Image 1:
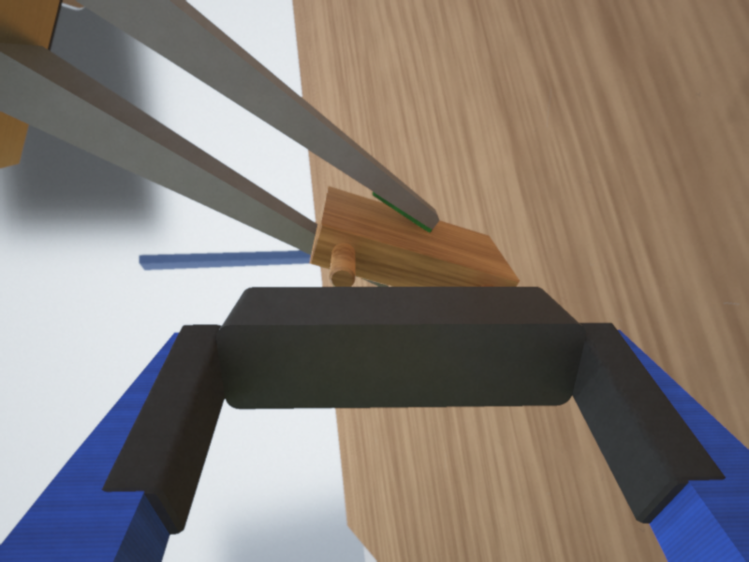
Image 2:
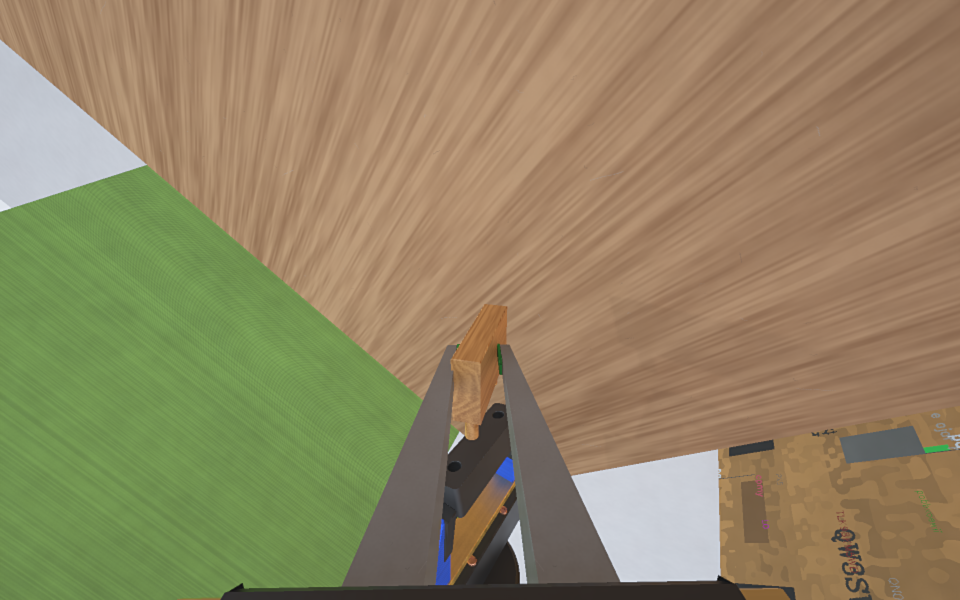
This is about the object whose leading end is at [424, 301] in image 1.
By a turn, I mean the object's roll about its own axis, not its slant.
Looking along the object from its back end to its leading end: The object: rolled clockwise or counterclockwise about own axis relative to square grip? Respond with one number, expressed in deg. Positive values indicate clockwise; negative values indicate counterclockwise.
+15

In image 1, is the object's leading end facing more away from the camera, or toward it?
toward
